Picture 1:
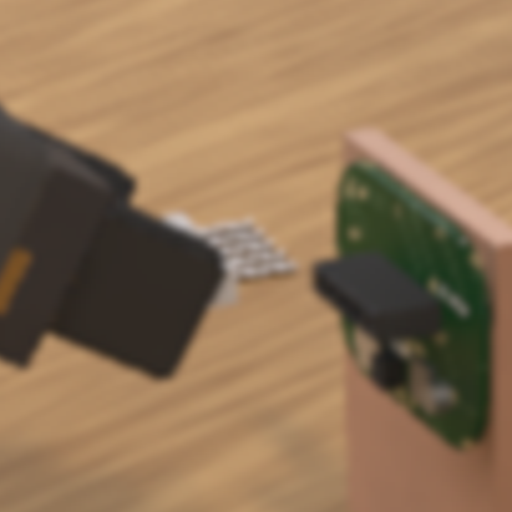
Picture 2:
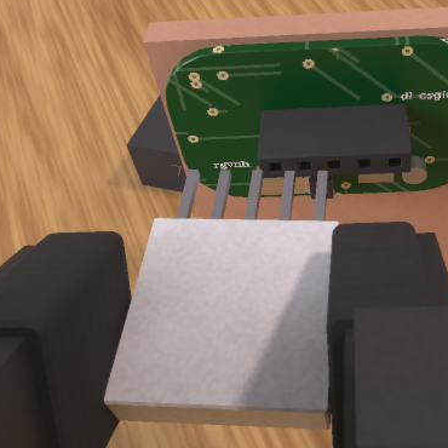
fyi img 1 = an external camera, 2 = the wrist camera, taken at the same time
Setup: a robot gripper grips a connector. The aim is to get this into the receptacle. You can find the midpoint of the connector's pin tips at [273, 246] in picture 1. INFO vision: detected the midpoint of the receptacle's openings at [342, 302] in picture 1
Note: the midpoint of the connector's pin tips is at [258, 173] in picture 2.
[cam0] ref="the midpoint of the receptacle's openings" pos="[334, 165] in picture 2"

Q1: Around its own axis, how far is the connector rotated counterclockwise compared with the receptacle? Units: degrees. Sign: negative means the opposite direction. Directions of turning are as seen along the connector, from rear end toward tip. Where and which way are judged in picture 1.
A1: 0
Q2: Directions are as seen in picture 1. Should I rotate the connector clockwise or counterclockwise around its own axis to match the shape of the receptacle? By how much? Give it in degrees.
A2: 0°
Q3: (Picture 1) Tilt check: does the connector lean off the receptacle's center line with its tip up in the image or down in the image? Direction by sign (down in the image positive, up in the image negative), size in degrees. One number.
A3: -1
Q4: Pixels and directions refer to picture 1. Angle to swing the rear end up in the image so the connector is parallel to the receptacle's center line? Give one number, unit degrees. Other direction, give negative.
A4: 1
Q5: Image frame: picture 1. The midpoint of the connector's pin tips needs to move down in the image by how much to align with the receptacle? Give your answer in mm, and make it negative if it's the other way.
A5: 11
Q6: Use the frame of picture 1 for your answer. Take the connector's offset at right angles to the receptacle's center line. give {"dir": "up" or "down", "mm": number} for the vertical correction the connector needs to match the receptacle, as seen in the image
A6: {"dir": "down", "mm": 11}
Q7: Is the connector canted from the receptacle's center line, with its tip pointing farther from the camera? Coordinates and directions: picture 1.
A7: No
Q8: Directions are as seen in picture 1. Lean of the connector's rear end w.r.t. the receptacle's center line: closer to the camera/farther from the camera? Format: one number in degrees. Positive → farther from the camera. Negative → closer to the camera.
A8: 4
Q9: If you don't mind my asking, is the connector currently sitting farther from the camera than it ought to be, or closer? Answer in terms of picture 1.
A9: farther
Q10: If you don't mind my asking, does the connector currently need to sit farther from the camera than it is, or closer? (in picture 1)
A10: closer
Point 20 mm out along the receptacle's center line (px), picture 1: [228, 320]
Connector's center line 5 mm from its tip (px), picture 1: [244, 251]
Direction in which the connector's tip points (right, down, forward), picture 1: [0.91, -0.21, 0.35]
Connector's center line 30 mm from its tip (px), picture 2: [227, 357]
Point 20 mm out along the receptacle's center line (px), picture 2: [335, 264]
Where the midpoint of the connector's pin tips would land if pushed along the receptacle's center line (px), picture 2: [261, 140]
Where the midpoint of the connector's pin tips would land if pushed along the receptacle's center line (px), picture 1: [314, 240]
